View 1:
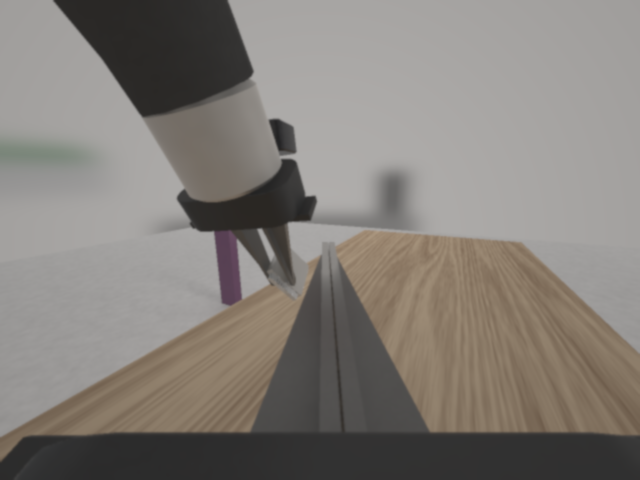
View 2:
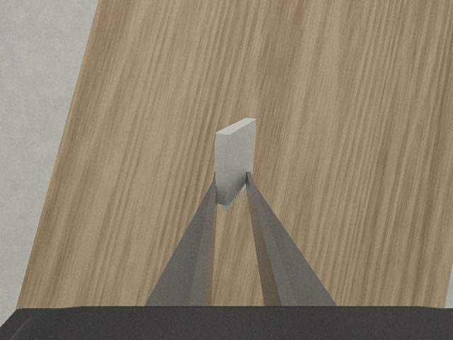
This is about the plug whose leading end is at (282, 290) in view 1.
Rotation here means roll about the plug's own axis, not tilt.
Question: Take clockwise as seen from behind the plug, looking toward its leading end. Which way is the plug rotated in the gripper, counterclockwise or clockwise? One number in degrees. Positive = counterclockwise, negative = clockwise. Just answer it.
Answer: -26
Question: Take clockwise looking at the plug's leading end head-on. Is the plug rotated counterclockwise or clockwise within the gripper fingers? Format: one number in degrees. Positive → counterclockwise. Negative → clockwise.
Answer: +26
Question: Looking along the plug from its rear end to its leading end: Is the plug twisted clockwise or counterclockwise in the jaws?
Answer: clockwise
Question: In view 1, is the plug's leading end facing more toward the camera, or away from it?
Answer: toward
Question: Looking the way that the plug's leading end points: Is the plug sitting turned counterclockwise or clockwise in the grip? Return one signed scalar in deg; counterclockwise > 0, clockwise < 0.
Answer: -26
